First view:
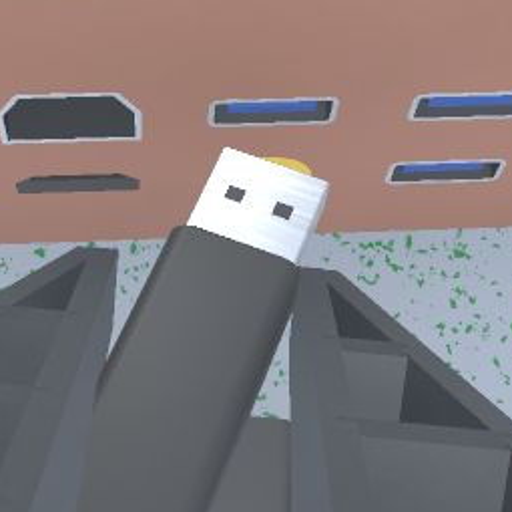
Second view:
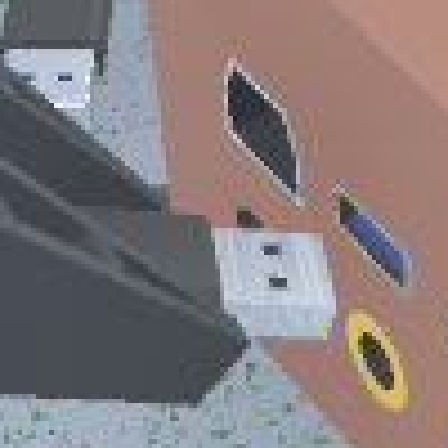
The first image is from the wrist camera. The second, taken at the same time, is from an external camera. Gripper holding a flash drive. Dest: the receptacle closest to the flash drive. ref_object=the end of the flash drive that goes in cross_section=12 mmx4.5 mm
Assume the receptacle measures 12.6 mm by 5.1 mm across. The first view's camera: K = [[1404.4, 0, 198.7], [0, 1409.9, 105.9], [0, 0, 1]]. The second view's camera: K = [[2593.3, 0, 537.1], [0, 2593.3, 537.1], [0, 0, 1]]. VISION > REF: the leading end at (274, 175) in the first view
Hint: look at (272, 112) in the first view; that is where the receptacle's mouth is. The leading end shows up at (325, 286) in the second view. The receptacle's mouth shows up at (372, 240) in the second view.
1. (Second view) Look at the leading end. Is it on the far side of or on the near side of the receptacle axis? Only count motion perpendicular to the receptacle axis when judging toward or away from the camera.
far side

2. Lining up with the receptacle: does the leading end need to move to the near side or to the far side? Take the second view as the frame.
near side

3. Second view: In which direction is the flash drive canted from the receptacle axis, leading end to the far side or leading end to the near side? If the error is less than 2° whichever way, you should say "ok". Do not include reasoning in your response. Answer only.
near side

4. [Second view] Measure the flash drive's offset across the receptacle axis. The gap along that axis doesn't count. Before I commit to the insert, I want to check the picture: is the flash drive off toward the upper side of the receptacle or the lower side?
It's off toward the lower side in the picture.
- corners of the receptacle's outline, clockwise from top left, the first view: (215, 103), (333, 99), (328, 120), (213, 124)
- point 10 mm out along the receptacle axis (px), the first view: (279, 198)
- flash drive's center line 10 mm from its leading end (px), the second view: (229, 280)
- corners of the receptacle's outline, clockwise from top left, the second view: (338, 188), (405, 256), (406, 293), (340, 225)
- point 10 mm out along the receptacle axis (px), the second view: (289, 278)
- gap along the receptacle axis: 5.9 mm
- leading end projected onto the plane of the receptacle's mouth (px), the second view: (373, 264)
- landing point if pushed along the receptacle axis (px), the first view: (271, 125)

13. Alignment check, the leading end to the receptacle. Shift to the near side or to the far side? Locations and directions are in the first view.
near side

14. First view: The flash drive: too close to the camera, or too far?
Too far
